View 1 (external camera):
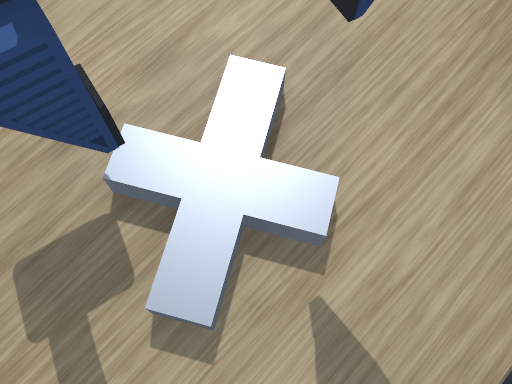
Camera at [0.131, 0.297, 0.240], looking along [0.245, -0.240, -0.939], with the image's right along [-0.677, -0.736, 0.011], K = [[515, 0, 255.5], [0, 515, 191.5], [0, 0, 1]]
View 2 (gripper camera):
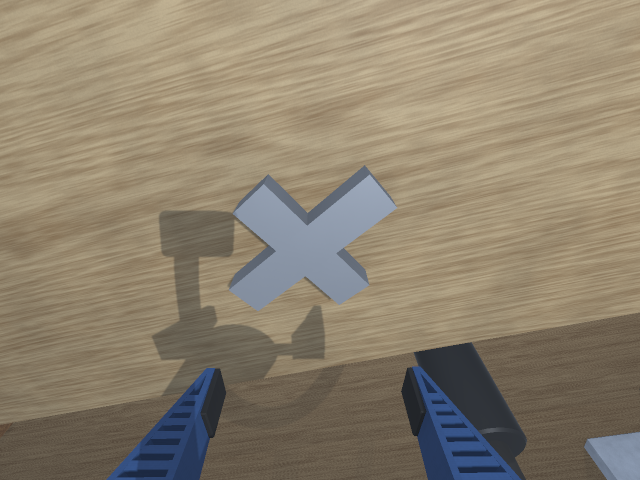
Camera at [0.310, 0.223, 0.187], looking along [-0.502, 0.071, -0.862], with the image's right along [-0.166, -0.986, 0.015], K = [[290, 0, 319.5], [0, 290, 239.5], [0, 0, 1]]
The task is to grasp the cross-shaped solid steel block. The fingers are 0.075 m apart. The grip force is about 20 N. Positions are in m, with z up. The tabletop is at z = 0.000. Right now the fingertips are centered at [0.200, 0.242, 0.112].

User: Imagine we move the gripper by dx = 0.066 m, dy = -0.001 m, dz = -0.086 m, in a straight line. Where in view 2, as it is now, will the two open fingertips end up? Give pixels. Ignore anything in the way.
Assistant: [228, 164] and [362, 165]

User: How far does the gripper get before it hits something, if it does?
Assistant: All the way

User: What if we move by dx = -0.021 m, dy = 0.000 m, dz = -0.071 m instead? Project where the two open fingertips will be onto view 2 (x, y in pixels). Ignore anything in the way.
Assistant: [263, 300] and [376, 300]

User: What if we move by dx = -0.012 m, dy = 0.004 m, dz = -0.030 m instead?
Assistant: [239, 342] and [381, 341]

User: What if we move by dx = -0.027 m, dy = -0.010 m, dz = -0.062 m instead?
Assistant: [278, 315] and [394, 314]

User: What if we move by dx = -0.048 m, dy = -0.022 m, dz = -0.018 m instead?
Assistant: [300, 399] and [437, 398]
